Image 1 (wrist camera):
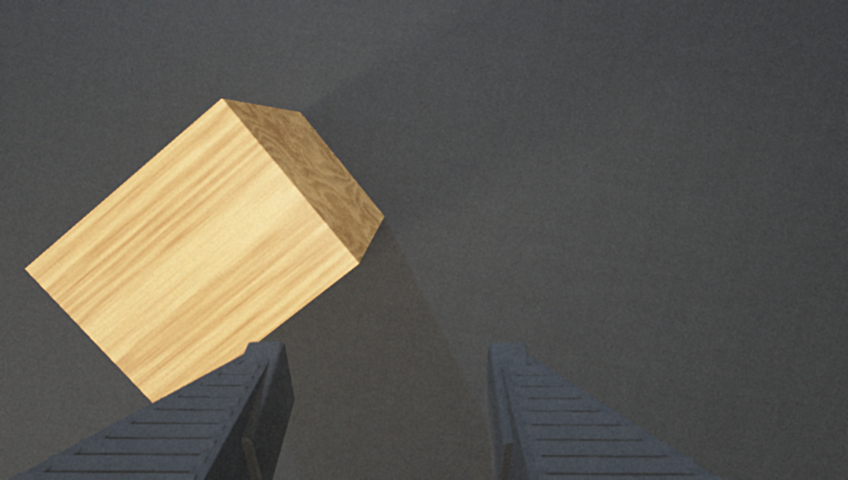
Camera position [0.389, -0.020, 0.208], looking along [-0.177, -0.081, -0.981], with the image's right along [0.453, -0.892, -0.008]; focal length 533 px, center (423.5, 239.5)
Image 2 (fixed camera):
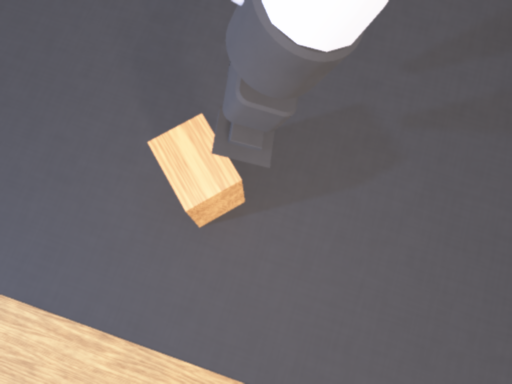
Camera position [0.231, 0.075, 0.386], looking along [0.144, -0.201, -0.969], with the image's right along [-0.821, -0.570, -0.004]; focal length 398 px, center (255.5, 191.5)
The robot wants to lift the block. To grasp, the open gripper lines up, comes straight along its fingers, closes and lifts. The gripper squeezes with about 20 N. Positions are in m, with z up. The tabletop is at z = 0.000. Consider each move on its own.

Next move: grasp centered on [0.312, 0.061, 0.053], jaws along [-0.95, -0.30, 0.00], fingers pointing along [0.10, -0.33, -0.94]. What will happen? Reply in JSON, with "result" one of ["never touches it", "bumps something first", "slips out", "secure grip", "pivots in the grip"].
{"result": "slips out"}

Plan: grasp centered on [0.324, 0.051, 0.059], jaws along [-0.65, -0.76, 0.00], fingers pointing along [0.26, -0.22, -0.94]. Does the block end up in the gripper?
No.
